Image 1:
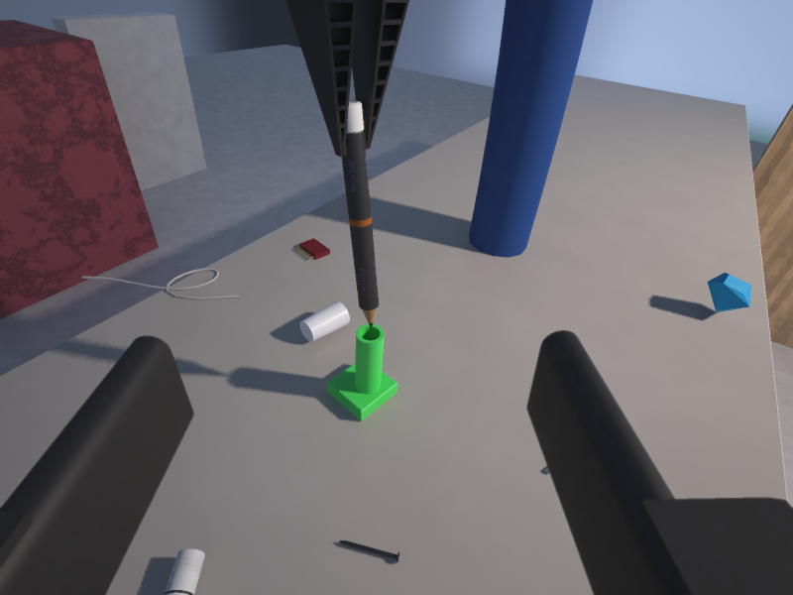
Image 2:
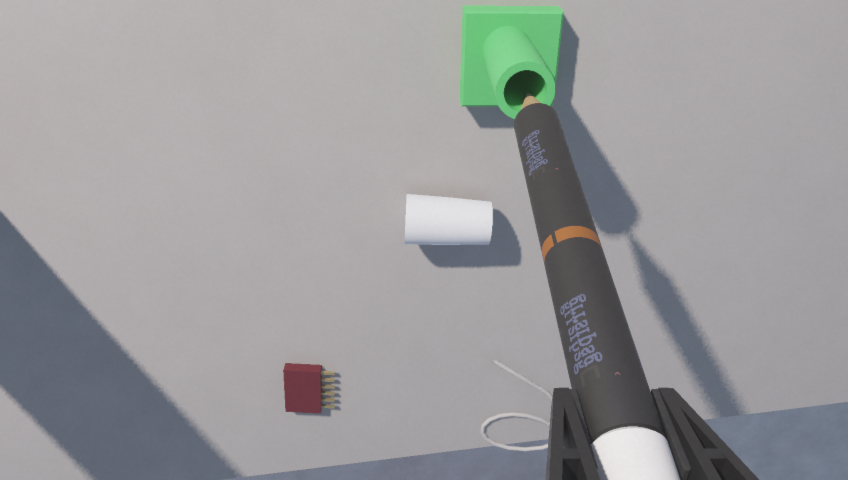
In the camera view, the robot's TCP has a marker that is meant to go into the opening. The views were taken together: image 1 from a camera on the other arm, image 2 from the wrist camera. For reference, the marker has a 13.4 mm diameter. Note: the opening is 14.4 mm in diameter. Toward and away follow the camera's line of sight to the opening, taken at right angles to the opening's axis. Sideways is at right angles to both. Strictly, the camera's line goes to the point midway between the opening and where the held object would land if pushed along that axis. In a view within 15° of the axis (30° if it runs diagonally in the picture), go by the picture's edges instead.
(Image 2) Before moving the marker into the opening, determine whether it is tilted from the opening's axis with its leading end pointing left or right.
Right
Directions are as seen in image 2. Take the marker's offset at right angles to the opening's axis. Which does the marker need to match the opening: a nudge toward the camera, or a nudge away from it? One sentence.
It needs a nudge away from the camera.
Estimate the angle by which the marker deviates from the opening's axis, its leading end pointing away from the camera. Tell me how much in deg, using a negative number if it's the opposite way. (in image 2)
-8
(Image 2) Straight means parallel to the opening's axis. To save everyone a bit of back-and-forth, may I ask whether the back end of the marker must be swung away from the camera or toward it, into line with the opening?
Toward
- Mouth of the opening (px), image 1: [370, 333]
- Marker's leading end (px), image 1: [371, 327]
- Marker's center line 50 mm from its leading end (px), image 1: [364, 262]
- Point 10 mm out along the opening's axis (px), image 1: [370, 322]
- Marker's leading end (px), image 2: [528, 95]
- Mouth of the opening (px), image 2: [525, 91]
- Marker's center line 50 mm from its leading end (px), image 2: [552, 183]
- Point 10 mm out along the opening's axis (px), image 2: [529, 101]
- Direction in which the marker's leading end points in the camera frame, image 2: [0.00, -0.64, 0.77]
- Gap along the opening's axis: 6.5 mm
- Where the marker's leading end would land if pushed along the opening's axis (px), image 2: [525, 89]
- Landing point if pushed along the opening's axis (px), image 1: [370, 333]
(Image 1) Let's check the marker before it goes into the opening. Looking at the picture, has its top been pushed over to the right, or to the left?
Left
